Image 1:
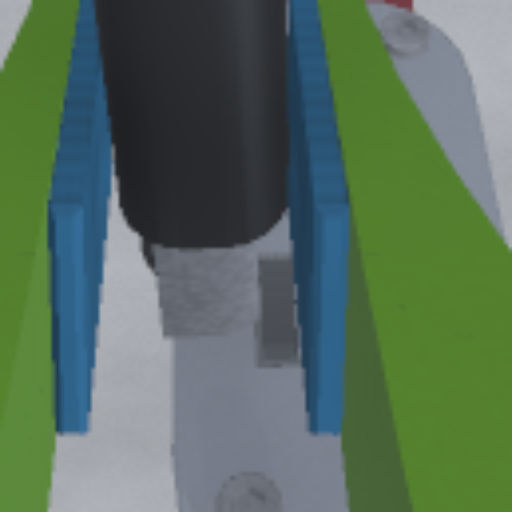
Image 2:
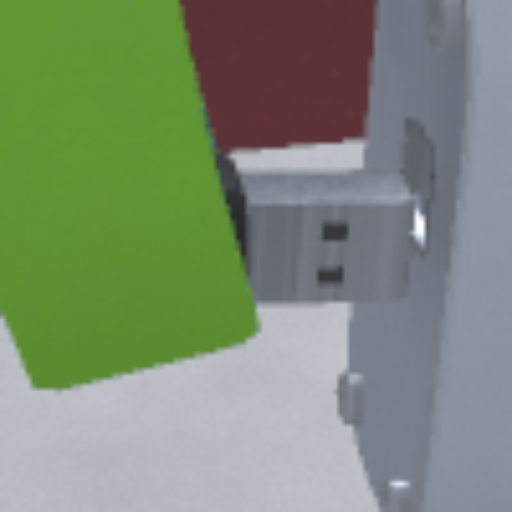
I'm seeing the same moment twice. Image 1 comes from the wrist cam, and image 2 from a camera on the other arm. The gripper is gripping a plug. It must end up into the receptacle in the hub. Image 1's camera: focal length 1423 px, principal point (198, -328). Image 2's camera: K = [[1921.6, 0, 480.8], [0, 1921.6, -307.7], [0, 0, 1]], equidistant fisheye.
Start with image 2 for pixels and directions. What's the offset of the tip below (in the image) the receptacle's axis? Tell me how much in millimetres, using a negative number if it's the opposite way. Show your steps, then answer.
Tip at (400, 226), receptacle at (416, 181)
Gap along the axis ≈ 3.1 mm
Pushed straight in, it lands at (442, 225)
Its miss has a component of 44.9 px down in the image
Scale that way ≈ 13.48 px/mm
Offset = 44.9 / 13.48 = 3.3 mm
Answer: 3.3
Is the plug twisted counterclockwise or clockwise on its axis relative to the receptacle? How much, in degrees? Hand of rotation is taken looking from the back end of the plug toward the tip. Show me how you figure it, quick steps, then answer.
Across its tip, its midline runs from (395, 274) to (405, 177)
Matched to the receptacle, that would run from (395, 275) to (405, 176)
So it's rolled about 1° clockwise
Answer: clockwise, 1 degree
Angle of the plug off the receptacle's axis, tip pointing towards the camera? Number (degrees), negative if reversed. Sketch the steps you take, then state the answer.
If it were straight, the plug would be seen about 75° from end-on
It's seen about 75° from end-on
Its back end leans 75 - 75 = 0°
Answer: 0
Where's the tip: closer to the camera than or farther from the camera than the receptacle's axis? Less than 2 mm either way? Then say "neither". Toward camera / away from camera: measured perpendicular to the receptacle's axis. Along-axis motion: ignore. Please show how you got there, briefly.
Image 2: tip at (400, 226), receptacle at (416, 181)
Image 1: tip at (211, 289), receptacle at (309, 307)
Let g be the gap along the axis, d the offset away from image 2's camera, and s the offset downward in image 2
s ≈ 3.3 mm
In image 2 it looks 1.2 mm out along the axis: 0.97 g + 0.26 d = 1.2
In image 1 it looks -7.5 mm across the axis (right is positive): 0.86 d - 0.51 s = -7.5
Solving: g = 3.1 mm, d = -6.8 mm
Answer: closer
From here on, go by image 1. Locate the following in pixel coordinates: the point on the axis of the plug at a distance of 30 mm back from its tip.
(191, 16)
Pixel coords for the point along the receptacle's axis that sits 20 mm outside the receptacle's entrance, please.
(307, 141)
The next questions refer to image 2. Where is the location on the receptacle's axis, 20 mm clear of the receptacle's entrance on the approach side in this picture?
(151, 185)
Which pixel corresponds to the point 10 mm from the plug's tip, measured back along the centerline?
(261, 230)
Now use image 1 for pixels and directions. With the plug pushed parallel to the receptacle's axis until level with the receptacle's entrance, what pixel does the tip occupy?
(213, 312)
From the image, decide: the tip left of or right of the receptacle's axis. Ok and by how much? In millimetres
left, 7.5 mm
